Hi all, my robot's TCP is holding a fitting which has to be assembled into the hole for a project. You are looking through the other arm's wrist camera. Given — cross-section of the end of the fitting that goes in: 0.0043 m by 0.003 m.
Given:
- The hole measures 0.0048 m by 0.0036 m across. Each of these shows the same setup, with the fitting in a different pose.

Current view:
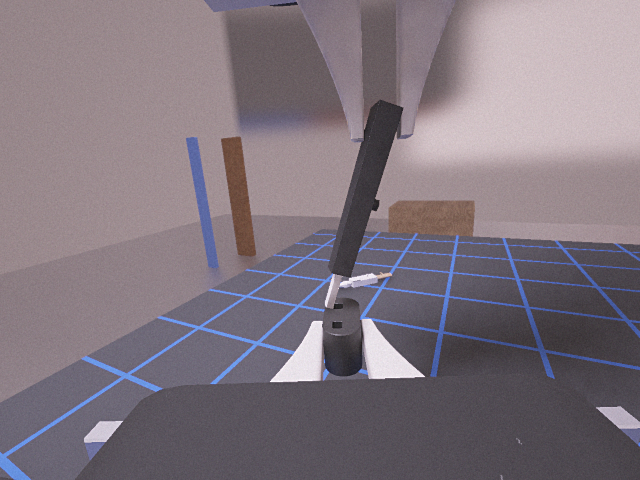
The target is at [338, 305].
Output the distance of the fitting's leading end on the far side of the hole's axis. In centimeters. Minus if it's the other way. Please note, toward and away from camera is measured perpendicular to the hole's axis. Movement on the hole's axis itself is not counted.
-0.22

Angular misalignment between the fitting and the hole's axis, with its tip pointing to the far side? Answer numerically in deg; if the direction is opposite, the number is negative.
-6
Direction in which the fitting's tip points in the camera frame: [-0.26, 0.95, 0.14]

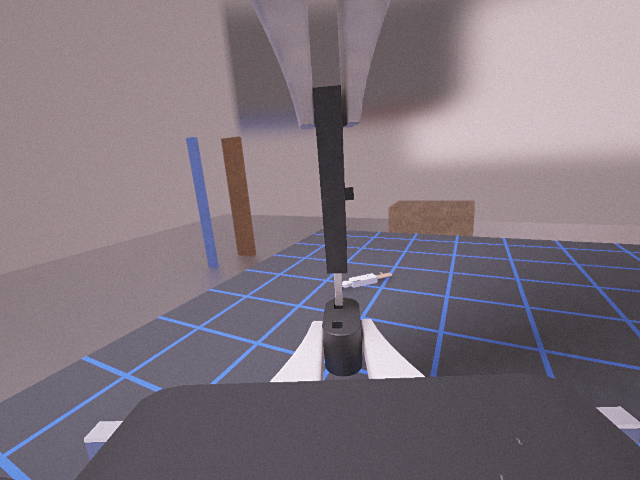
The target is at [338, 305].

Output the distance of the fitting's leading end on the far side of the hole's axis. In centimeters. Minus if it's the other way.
-0.18

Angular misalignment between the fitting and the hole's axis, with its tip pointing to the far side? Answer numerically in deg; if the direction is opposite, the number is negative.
0
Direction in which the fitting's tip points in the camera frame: [0.07, 0.97, 0.25]

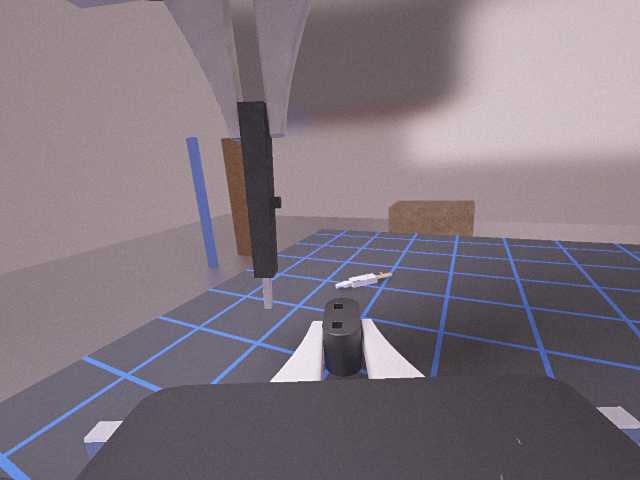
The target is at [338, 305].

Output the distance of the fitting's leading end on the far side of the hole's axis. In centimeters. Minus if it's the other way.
+0.56

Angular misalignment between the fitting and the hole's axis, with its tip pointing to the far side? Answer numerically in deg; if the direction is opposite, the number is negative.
0
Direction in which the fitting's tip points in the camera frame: [0.02, 0.97, 0.24]
